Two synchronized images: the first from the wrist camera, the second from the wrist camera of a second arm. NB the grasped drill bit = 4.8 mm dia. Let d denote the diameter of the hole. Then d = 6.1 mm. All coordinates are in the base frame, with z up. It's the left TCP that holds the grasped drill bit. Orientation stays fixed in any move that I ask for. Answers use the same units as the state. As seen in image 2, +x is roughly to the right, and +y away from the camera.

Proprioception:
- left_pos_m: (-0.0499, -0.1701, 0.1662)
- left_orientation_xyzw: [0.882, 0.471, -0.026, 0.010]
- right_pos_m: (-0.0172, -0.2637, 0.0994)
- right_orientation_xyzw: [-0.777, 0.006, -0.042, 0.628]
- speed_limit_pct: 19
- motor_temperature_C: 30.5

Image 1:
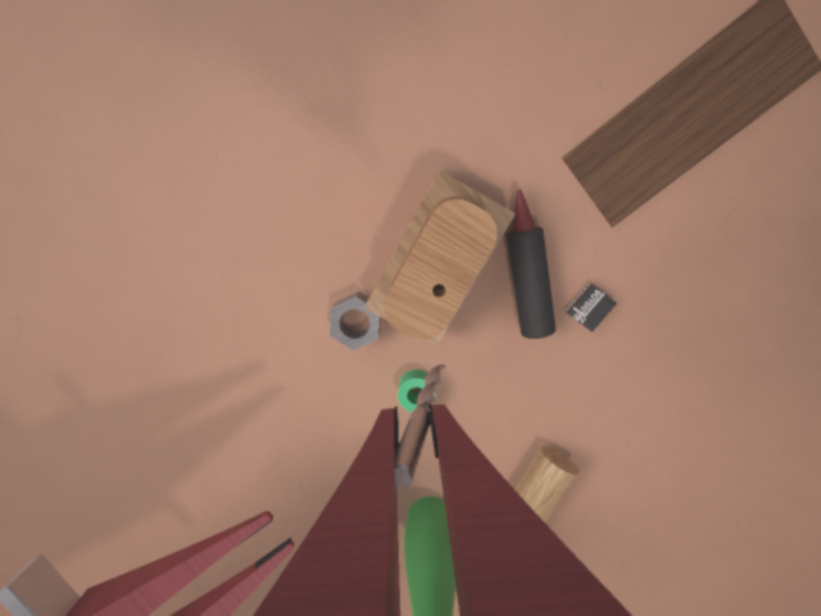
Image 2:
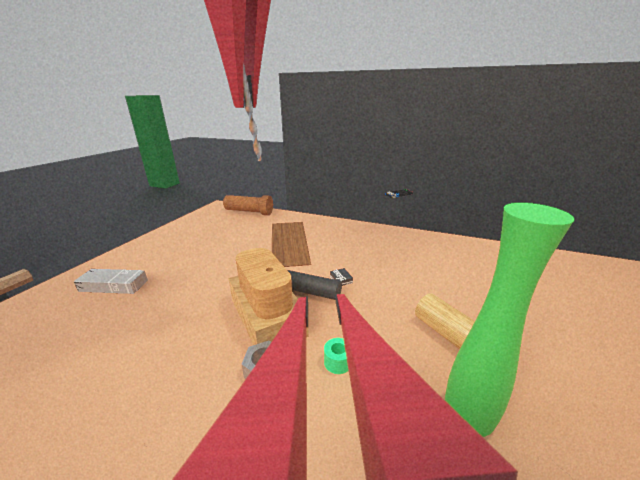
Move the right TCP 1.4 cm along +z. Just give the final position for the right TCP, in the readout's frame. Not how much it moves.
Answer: (-0.0172, -0.2637, 0.1134)
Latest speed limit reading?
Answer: 19%
